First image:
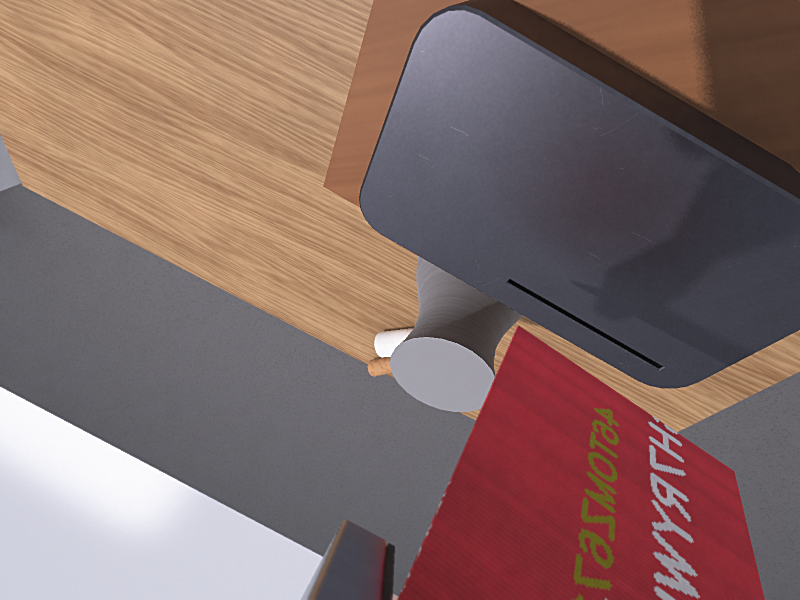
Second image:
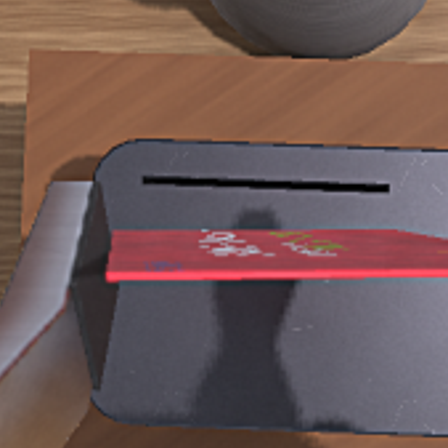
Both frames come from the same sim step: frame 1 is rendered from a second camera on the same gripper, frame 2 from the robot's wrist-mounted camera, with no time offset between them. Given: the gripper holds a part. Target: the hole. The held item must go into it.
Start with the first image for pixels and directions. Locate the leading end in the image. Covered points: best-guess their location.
(620, 395)
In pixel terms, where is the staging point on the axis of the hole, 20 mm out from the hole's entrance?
(586, 374)
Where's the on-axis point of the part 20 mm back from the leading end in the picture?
(617, 468)
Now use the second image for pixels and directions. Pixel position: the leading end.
(258, 232)
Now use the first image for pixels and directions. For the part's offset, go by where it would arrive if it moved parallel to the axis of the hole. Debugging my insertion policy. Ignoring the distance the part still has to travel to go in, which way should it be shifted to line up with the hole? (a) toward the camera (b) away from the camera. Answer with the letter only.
b
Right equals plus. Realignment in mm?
-7.3 mm
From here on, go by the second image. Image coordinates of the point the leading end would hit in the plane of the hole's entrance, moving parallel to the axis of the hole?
(265, 236)
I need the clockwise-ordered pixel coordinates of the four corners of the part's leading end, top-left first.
(120, 230), (389, 229), (389, 234), (120, 235)
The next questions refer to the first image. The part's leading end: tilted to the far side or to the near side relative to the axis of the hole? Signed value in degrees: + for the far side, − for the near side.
+10
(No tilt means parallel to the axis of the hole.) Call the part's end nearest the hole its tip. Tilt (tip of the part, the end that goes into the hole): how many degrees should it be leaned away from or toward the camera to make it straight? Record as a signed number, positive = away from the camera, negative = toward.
-10°
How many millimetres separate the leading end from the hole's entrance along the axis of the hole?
33.5 mm
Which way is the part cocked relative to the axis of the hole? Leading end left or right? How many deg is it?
5° right
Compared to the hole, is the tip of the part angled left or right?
Right.
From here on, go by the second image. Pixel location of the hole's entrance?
(265, 184)
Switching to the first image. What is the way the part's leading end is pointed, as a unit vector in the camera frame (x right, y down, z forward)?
[0.45, -0.47, 0.76]
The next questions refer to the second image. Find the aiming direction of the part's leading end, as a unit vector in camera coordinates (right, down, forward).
[-0.17, -0.04, 0.98]
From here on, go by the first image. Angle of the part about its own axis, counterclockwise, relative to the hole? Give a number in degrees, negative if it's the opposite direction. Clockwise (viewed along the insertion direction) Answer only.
+2
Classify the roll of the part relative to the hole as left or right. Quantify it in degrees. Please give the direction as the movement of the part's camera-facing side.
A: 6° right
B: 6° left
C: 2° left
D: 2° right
C
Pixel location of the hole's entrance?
(585, 325)
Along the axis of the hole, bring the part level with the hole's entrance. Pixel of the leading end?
(611, 302)
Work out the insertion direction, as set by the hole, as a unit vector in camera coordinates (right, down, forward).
[0.33, -0.61, 0.72]
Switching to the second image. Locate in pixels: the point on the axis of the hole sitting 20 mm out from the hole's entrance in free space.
(261, 177)
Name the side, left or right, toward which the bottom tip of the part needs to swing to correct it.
right
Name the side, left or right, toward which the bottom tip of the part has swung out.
left
